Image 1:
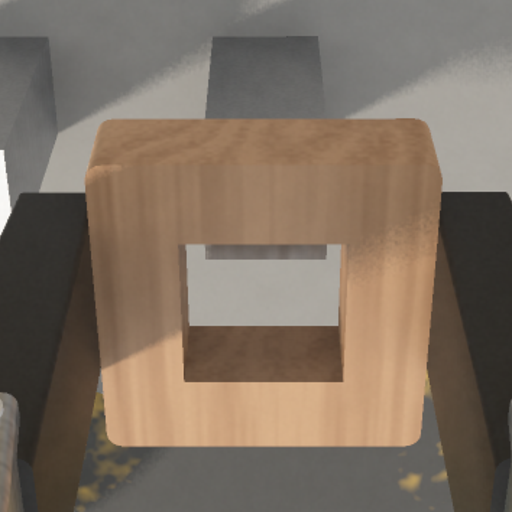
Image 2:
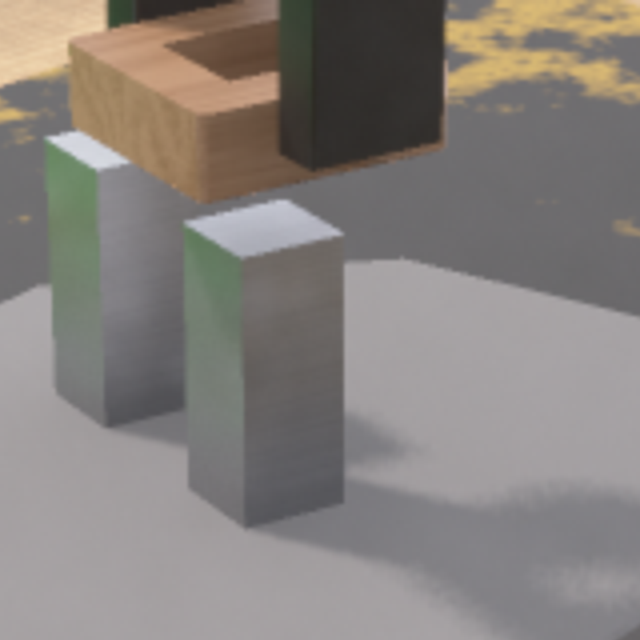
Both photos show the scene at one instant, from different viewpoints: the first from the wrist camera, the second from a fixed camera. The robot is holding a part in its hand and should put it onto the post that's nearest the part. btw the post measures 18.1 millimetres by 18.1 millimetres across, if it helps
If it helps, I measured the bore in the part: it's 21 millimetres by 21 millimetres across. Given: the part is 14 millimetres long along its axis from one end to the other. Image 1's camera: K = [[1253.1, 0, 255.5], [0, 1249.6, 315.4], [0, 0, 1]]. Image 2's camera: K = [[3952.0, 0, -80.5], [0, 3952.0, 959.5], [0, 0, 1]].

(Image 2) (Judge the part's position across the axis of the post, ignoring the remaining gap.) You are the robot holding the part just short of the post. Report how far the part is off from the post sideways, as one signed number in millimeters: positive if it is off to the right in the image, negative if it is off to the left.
-1 mm
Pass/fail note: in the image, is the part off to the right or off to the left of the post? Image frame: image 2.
Off to the left
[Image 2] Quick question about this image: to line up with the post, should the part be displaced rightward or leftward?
It should be displaced rightward.
